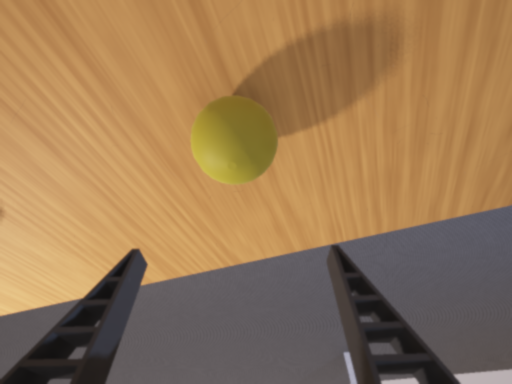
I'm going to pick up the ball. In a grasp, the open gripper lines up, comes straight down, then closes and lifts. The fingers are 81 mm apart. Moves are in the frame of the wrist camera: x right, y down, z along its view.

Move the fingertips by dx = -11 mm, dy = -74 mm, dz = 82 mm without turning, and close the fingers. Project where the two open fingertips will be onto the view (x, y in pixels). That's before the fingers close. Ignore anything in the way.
[179, 133] and [282, 131]

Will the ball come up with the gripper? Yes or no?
Yes

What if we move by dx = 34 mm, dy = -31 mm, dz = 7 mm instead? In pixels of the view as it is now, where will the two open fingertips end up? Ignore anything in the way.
[222, 185] and [396, 182]

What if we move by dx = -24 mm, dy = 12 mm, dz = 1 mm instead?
[91, 284] and [274, 281]
